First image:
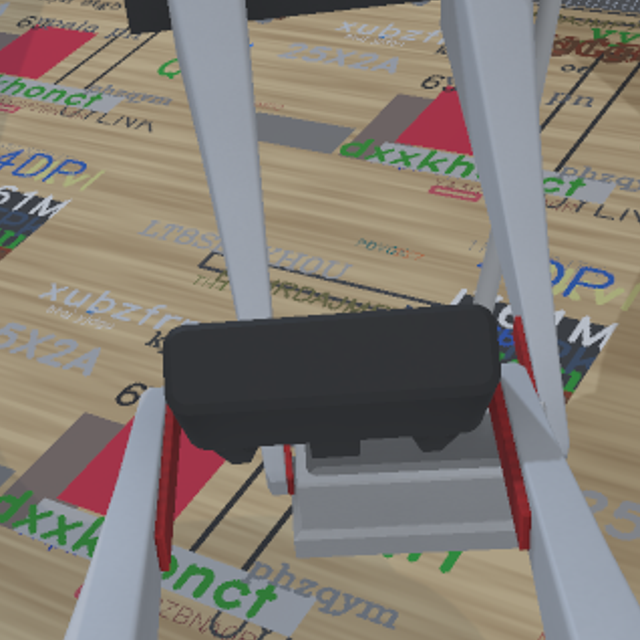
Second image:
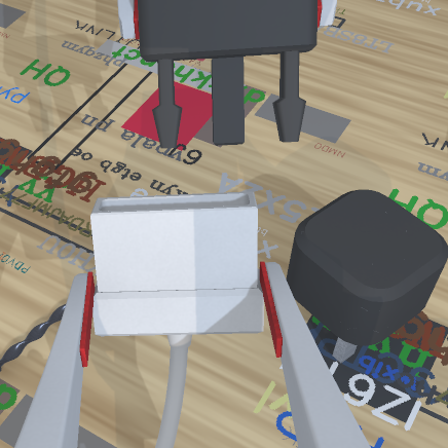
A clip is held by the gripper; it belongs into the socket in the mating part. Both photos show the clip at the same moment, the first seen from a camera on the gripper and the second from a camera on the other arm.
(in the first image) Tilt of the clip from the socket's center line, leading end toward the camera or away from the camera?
Away
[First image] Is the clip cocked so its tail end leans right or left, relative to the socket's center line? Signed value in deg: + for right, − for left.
1
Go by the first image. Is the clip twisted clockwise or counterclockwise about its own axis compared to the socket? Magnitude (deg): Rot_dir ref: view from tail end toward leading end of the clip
Counterclockwise, 1°
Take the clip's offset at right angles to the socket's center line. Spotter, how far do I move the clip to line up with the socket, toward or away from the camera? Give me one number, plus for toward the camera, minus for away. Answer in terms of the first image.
-3.3 mm
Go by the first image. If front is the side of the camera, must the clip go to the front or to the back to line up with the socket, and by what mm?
To the back, 3.3 mm.
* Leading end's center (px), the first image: [334, 431]
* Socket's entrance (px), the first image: [421, 443]
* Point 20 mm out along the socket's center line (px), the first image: [426, 387]
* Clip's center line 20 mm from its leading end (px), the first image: [332, 399]
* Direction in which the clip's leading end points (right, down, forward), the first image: [0.10, 0.20, 0.97]
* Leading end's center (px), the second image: [228, 144]
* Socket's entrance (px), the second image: [173, 202]
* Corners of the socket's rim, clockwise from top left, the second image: [102, 199], [247, 193], [250, 205], [97, 211]
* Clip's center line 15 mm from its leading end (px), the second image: [227, 73]
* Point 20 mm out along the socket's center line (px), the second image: [169, 113]
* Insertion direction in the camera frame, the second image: [0.07, 0.90, 0.44]
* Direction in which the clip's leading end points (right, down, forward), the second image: [0.06, 0.96, 0.26]
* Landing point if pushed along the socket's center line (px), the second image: [228, 196]
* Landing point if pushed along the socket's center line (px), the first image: [336, 462]
